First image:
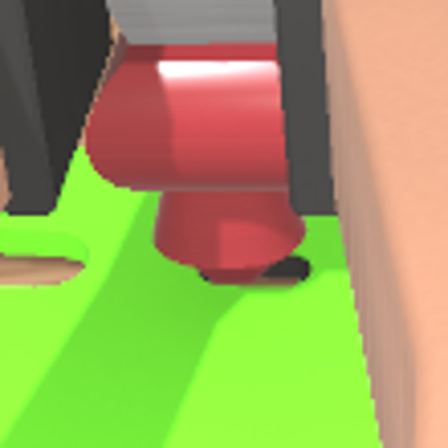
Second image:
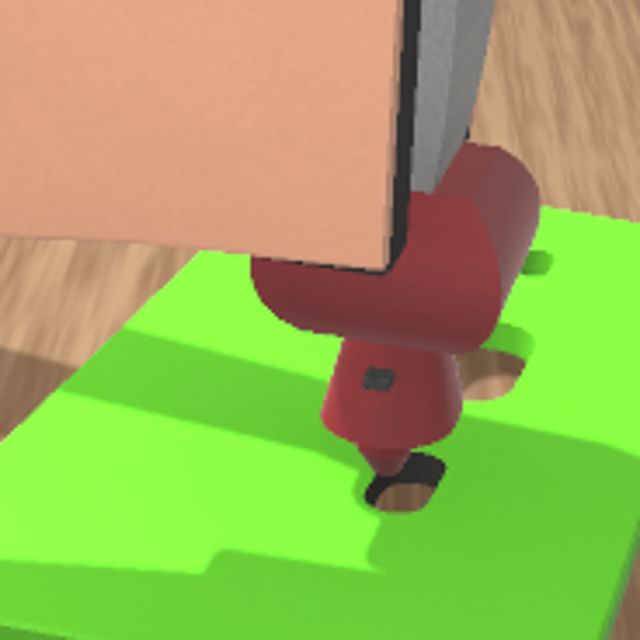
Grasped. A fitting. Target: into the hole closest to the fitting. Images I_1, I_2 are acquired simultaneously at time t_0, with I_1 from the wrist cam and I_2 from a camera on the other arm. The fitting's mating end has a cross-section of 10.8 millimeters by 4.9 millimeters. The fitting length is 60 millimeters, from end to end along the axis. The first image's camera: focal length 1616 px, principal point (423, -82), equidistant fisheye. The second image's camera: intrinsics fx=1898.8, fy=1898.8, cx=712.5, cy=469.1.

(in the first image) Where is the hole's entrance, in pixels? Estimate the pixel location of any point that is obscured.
(254, 269)
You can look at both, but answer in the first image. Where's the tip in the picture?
(234, 275)
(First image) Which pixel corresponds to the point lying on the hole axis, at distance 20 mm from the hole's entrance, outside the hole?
(237, 100)
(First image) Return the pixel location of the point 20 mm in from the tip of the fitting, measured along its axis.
(215, 105)
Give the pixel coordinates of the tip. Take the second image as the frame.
(389, 462)
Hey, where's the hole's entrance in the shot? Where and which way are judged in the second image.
(405, 481)
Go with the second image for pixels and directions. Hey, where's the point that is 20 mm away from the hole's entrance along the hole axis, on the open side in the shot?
(419, 274)
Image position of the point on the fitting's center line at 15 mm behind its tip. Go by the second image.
(399, 309)
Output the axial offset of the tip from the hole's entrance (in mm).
1
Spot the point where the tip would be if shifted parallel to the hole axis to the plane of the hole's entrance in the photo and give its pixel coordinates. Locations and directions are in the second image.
(389, 469)
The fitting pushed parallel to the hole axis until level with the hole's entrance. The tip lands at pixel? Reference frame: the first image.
(234, 280)
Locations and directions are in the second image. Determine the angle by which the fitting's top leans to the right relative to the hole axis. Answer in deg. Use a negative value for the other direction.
0
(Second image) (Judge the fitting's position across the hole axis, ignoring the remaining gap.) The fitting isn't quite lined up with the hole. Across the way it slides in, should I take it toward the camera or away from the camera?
toward
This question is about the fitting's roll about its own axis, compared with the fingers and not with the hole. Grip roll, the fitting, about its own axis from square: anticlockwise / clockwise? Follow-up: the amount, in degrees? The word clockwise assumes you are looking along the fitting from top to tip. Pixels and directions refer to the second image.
0°
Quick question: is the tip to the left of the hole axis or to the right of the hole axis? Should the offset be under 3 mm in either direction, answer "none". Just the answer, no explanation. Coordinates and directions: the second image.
none
